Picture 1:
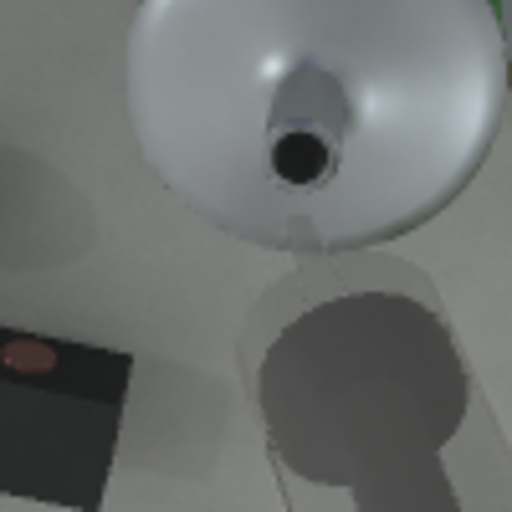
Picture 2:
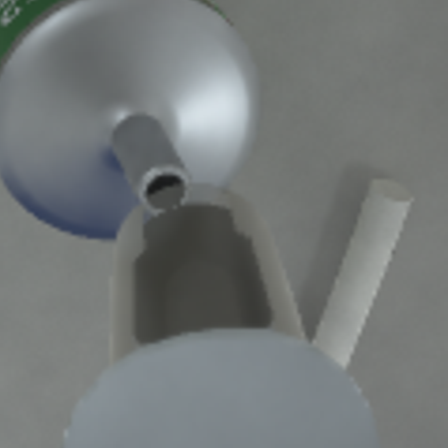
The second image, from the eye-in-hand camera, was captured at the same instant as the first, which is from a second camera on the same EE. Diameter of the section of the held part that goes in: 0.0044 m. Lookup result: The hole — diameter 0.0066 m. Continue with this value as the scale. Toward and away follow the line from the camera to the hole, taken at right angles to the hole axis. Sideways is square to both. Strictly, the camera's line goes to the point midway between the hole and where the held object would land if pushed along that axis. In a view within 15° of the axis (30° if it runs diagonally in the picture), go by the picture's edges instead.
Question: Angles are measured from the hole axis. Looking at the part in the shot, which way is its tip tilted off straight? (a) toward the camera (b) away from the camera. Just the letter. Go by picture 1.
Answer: a

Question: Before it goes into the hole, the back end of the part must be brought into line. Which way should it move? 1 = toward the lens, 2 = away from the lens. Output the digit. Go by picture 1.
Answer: 1
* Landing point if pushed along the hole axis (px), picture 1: (307, 181)
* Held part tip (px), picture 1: (299, 227)
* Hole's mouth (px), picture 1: (299, 157)
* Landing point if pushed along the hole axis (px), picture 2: (165, 174)

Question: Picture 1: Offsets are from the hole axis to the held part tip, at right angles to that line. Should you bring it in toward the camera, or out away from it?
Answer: In toward the camera

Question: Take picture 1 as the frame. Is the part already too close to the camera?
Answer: No
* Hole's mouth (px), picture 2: (165, 191)
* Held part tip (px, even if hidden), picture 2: (187, 215)

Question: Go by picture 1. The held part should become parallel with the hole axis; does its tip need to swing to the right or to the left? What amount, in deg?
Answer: 17.9° right
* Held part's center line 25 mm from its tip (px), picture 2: (196, 276)

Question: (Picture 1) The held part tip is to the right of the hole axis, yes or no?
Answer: Yes
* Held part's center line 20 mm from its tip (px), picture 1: (343, 340)
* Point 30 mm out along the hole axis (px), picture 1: (277, 277)
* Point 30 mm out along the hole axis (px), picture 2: (220, 304)
